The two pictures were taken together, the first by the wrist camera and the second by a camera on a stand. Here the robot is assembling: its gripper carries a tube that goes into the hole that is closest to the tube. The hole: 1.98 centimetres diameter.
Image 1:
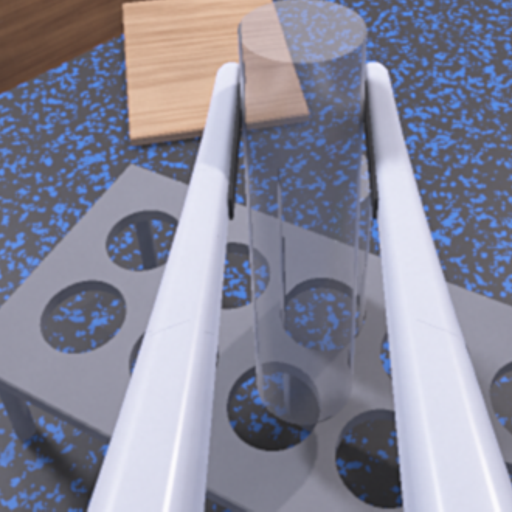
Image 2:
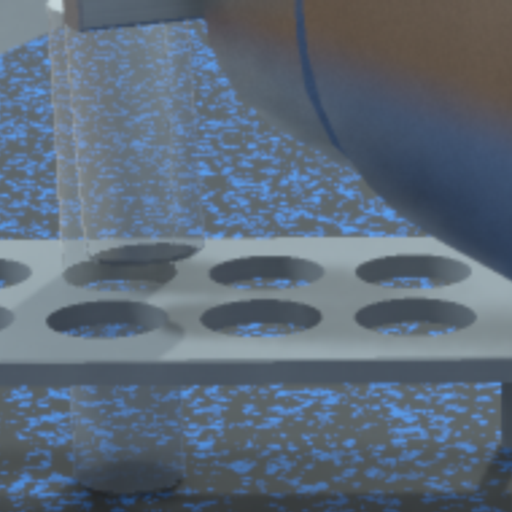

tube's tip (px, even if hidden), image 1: (304,383)
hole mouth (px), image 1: (273,404)
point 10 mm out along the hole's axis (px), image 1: (272,378)
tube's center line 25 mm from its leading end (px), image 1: (304,297)
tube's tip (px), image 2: (145,254)
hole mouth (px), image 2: (107,318)
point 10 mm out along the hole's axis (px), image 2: (104,258)
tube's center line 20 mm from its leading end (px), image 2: (135,128)
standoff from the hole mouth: 10.2 mm
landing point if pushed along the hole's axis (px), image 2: (148,315)
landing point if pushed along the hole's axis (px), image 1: (304,410)
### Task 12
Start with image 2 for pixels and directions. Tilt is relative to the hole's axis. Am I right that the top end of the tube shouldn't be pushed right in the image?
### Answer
No
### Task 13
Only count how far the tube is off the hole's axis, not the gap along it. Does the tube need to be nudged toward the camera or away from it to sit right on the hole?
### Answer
Toward it
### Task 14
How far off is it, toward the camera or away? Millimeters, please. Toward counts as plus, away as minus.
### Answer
-1.0 mm
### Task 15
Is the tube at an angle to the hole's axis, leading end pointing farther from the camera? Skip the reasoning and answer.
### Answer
no
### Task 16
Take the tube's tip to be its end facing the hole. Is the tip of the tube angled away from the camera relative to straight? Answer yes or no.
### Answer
no
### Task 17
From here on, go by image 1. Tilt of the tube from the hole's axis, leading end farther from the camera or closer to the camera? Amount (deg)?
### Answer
6° closer
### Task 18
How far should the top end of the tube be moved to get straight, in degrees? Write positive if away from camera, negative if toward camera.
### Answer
-6°
